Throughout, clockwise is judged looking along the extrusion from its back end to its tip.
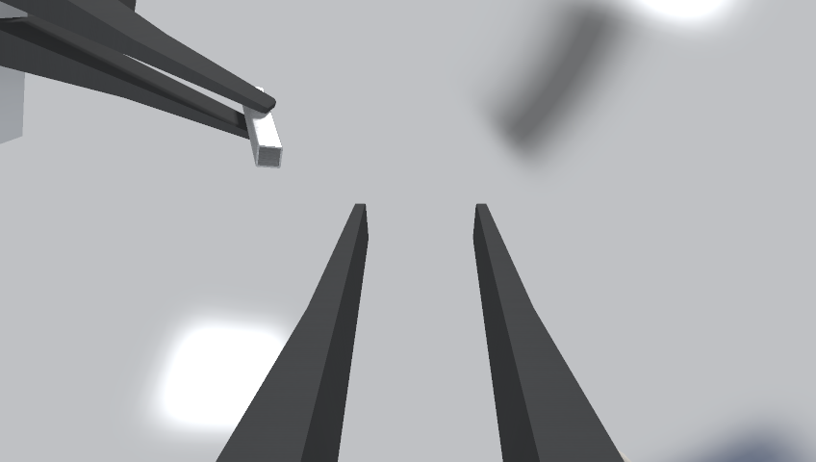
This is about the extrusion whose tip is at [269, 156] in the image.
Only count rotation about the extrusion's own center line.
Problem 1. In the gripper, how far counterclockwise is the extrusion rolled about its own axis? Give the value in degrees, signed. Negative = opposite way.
-11

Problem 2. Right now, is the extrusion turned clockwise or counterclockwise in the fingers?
Clockwise
